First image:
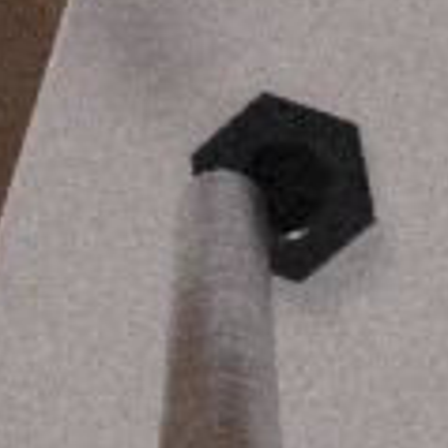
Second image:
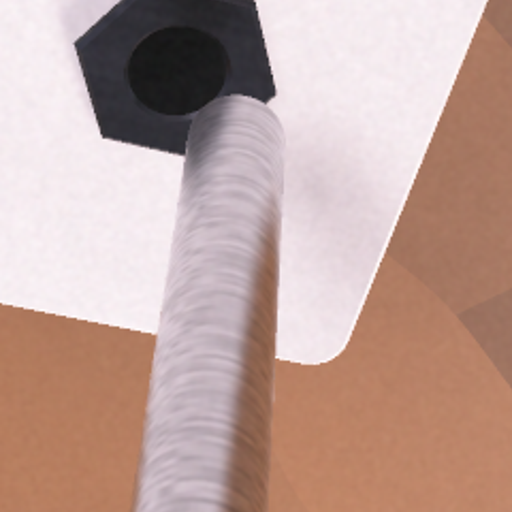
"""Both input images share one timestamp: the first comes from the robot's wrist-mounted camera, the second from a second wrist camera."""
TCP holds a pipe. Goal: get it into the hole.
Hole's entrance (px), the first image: (281, 189)
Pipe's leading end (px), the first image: (220, 214)
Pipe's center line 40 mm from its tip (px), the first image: (220, 400)
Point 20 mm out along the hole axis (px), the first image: (250, 225)
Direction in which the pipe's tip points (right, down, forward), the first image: [0.03, -0.38, 0.92]
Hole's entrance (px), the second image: (177, 73)
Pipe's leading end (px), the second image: (236, 141)
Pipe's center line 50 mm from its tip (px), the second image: (204, 464)
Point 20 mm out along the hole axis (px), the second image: (202, 200)
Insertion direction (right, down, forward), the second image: [-0.14, -0.61, 0.78]
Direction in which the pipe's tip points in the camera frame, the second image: [0.01, -0.49, 0.87]
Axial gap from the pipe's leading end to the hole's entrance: 12 mm
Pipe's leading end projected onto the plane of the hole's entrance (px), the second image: (219, 66)
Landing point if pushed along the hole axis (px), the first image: (241, 193)
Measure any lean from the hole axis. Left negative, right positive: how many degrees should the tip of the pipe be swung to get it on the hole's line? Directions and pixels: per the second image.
-7°
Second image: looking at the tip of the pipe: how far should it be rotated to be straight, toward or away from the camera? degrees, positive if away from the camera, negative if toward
-10°
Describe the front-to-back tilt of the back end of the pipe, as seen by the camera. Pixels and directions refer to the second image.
Leaning toward the camera
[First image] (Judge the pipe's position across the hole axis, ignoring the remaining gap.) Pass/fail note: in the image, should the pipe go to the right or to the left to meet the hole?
To the right
